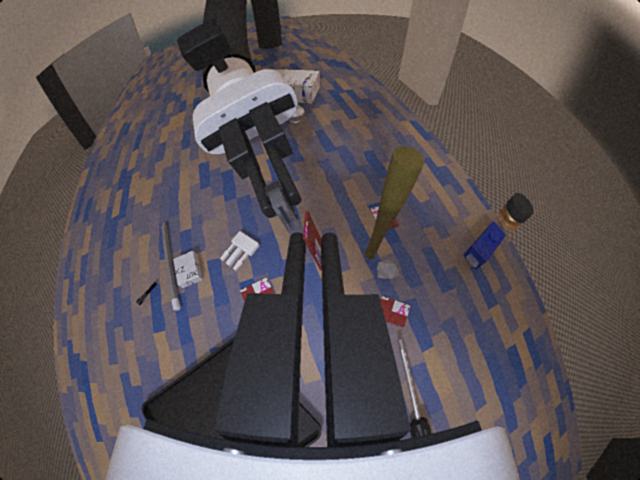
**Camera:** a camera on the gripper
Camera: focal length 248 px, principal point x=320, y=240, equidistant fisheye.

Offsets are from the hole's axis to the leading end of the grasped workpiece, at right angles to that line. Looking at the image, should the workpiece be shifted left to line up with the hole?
Yes
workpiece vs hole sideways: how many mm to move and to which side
14.7 mm, left
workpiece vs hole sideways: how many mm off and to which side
14.7 mm, right
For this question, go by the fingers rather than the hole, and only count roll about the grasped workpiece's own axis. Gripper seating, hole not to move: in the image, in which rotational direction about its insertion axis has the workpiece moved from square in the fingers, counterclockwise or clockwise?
Counterclockwise
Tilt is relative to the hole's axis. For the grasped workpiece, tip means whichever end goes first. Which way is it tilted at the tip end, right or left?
right
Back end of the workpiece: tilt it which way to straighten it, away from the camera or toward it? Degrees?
Away from the camera, 16.2°
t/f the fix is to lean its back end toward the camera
false
